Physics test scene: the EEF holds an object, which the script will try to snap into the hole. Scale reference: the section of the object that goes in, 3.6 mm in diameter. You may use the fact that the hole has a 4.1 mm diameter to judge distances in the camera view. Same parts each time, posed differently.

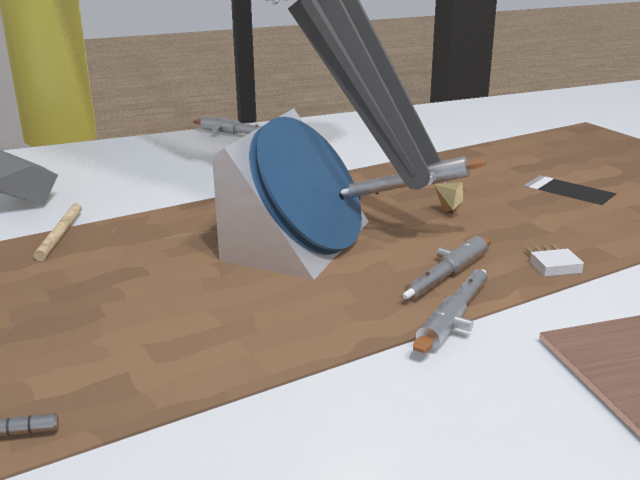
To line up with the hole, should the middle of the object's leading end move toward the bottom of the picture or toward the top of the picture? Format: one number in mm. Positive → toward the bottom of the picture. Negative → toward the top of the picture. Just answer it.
2
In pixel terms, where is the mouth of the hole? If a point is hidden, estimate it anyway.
(341, 196)
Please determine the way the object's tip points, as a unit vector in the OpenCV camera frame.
[-0.92, 0.17, 0.36]

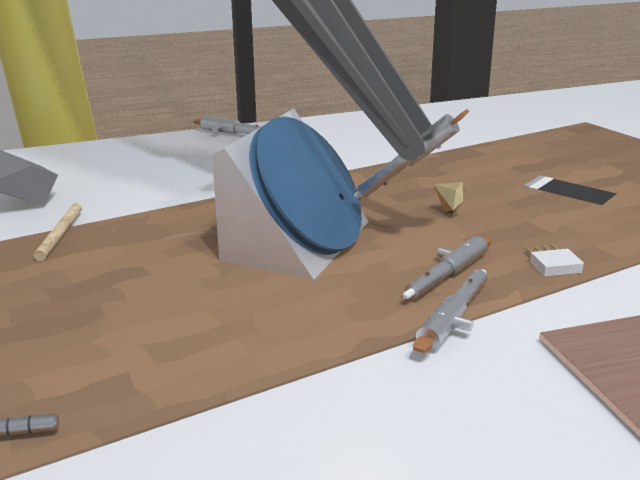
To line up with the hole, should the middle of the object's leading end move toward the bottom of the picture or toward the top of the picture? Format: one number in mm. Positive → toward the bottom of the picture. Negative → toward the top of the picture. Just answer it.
-4
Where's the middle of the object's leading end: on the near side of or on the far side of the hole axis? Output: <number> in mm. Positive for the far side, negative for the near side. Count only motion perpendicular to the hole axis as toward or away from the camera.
3
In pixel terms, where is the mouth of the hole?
(341, 196)
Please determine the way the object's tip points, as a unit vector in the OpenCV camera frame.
[-0.67, 0.50, 0.55]

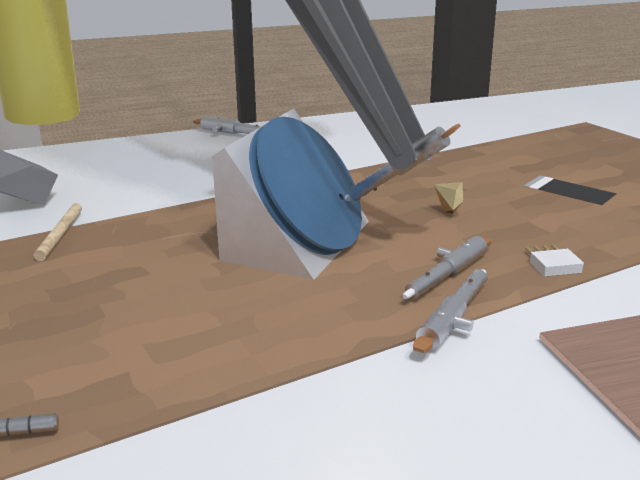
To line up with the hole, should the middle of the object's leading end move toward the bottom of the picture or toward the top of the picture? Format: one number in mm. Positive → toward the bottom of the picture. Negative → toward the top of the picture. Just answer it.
-3
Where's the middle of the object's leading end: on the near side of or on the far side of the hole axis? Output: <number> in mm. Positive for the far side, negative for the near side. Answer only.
1
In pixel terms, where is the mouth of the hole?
(341, 196)
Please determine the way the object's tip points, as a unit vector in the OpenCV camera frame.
[-0.66, 0.41, 0.62]

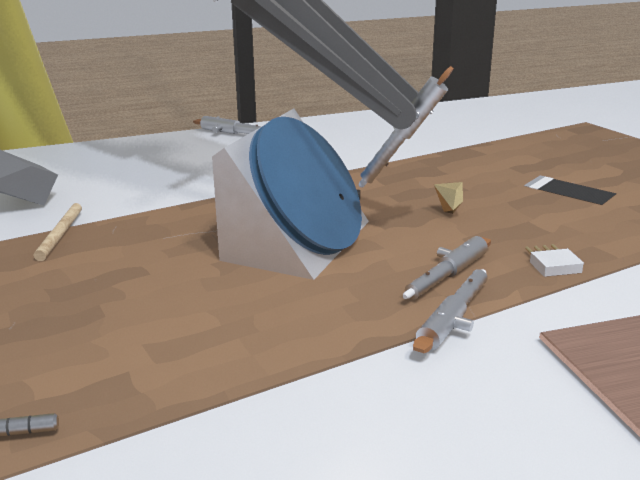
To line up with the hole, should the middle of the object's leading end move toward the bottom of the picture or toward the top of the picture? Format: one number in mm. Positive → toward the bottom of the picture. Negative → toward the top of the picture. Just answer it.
0
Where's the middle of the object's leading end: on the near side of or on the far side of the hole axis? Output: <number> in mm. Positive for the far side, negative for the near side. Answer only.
-1
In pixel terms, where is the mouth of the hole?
(341, 196)
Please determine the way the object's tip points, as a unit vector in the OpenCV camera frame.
[-0.53, 0.69, 0.49]

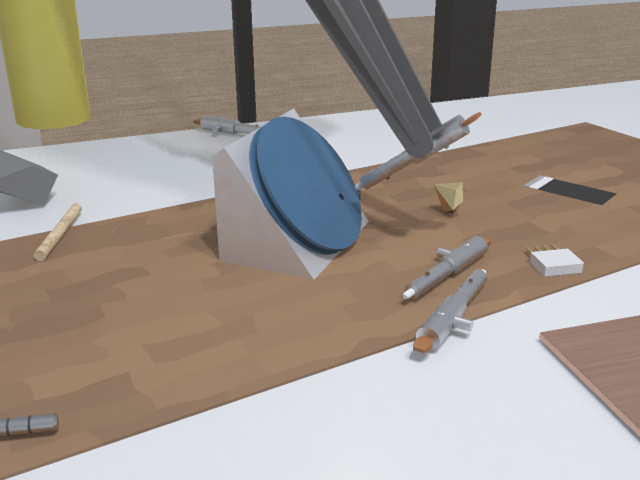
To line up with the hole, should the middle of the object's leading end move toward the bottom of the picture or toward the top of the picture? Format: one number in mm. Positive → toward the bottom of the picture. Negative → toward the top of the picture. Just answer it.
0
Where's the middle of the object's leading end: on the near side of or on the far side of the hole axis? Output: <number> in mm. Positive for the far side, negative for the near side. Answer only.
0
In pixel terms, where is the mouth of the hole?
(341, 196)
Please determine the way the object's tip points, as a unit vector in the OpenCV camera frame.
[-0.73, 0.41, 0.55]

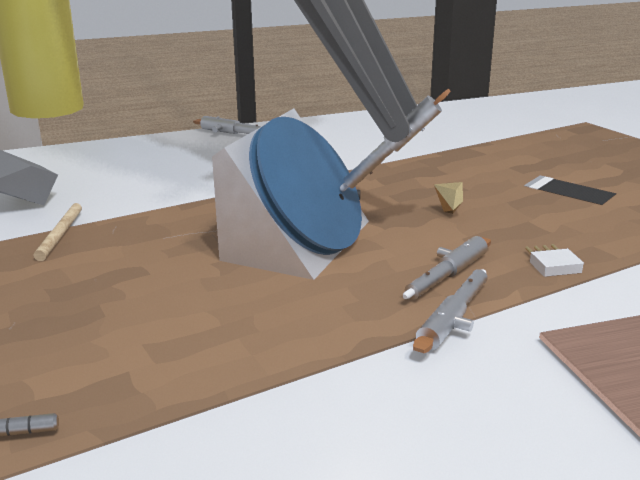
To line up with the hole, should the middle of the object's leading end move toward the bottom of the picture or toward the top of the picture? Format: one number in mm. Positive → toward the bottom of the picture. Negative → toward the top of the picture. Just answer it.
3
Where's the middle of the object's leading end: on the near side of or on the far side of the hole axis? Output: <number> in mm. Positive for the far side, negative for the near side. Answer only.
2
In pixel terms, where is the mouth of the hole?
(341, 196)
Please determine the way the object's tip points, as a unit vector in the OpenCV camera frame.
[-0.68, 0.61, 0.42]

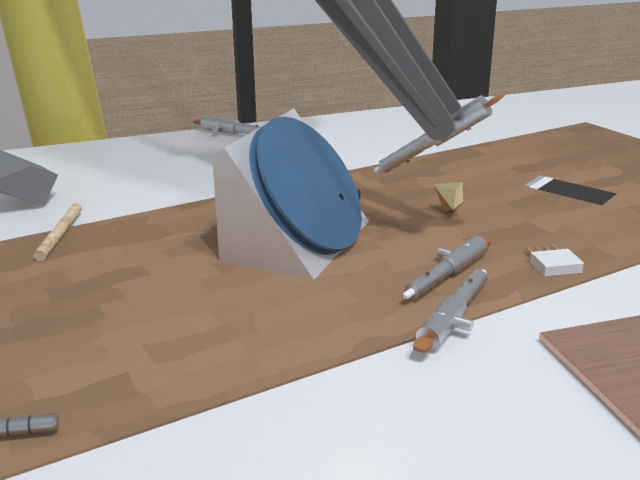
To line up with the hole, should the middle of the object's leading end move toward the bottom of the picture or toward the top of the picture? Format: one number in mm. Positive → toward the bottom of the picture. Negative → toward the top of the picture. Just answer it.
2
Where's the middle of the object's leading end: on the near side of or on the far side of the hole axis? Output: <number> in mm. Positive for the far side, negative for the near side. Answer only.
2
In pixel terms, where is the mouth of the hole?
(341, 196)
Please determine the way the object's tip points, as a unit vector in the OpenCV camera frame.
[-0.73, 0.41, 0.55]

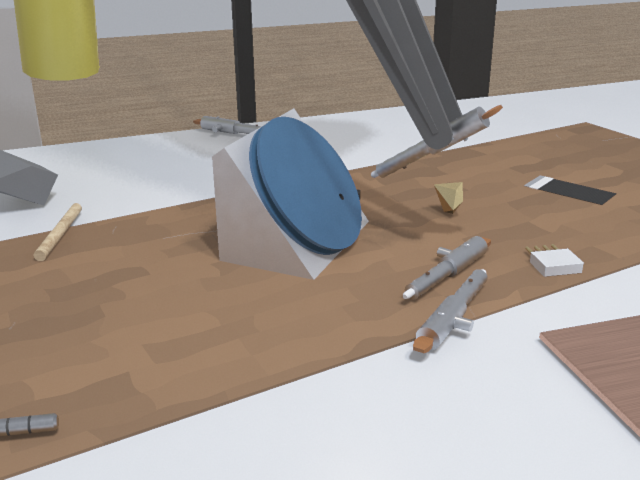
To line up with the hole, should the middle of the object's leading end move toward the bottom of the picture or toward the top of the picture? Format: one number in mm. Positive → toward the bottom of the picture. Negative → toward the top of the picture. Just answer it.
1
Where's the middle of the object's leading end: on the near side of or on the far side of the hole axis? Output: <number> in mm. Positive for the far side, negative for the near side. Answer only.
0
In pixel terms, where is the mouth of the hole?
(341, 196)
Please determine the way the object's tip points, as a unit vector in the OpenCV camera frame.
[-0.72, 0.35, 0.59]
